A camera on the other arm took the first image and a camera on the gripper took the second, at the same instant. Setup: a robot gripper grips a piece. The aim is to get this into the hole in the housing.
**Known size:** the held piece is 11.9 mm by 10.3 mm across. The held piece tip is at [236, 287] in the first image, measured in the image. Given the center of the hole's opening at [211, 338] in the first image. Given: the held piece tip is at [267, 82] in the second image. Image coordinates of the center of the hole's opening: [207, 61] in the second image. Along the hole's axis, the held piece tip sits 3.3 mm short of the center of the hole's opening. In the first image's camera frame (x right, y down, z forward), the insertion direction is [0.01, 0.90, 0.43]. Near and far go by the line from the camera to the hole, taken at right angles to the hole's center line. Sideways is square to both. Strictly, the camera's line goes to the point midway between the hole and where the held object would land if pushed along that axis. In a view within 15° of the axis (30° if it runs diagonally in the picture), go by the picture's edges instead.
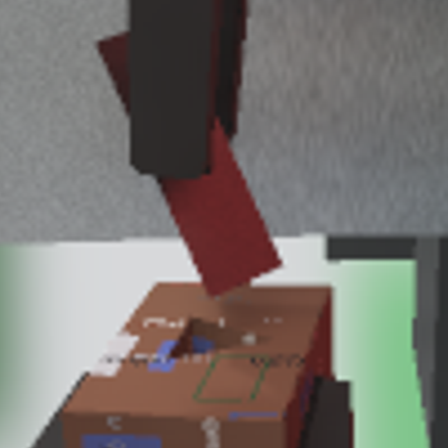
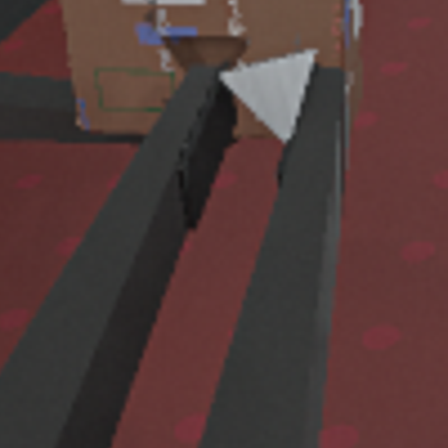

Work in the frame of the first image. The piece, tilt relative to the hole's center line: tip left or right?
Right

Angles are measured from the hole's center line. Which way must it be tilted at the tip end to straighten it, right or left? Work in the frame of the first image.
left

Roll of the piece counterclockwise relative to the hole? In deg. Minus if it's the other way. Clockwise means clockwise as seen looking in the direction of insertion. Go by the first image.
12

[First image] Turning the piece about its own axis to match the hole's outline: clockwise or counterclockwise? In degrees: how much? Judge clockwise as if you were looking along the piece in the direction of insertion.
12° clockwise

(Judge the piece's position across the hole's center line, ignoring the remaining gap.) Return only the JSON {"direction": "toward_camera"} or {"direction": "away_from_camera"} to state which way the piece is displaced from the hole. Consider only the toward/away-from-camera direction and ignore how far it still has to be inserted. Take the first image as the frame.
{"direction": "away_from_camera"}

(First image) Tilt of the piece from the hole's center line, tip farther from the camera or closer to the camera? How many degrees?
20° closer
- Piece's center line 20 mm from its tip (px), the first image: [175, 150]
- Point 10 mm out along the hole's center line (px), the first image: [206, 263]
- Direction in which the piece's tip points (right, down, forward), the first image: [0.41, 0.91, 0.12]
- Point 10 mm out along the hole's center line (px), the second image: [189, 92]
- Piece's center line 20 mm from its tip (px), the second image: [270, 86]
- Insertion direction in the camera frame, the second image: [0.11, -0.46, 0.88]
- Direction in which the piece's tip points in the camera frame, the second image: [-0.13, -0.03, 0.99]
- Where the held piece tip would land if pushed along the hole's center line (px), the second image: [271, 72]
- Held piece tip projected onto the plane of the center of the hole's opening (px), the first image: [237, 310]

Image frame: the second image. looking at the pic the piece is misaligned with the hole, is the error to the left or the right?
to the right

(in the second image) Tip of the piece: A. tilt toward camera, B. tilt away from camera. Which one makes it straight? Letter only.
A

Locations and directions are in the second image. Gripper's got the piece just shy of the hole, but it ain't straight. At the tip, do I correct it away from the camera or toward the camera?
Toward
